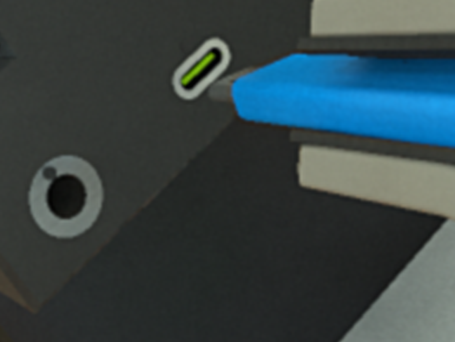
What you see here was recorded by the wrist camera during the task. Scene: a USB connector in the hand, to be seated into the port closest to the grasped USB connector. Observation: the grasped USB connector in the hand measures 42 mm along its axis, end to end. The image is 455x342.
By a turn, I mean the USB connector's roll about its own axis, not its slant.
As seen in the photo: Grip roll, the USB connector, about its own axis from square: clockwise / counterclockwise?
Counterclockwise

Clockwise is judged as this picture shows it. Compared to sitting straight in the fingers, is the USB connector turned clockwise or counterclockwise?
Counterclockwise

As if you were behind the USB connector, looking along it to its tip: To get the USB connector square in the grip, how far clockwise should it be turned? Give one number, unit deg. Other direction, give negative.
26

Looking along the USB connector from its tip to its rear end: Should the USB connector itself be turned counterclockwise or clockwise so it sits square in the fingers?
Counterclockwise

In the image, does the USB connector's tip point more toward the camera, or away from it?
Away
